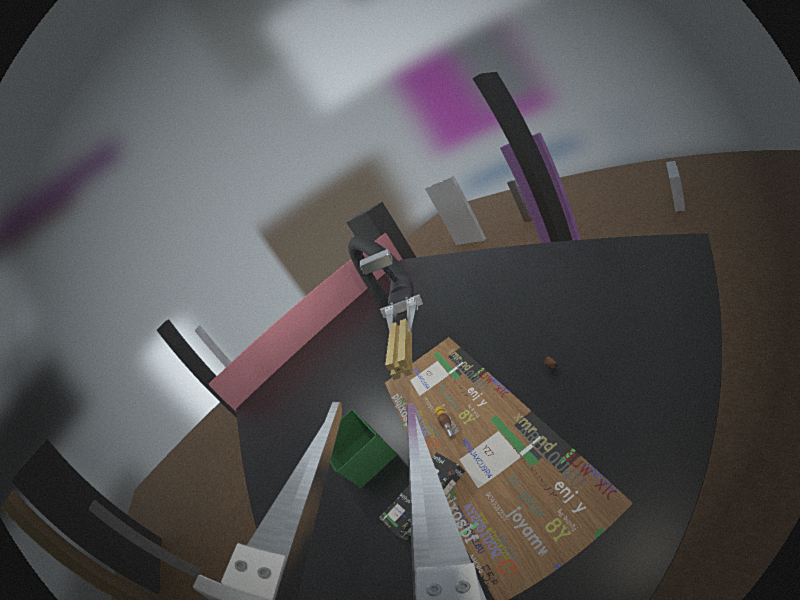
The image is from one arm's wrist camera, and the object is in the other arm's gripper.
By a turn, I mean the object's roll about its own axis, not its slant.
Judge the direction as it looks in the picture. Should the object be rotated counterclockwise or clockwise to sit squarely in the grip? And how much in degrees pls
0°

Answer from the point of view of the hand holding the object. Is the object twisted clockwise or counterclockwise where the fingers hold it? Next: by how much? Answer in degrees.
0°

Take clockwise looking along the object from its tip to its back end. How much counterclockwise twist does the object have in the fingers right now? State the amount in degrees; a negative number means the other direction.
0
